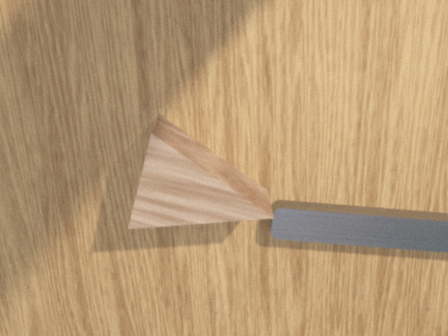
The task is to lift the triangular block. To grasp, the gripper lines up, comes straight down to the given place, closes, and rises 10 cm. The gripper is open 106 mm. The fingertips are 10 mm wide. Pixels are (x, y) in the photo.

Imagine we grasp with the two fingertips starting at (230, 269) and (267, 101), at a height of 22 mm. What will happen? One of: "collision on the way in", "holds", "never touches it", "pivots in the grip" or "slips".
holds
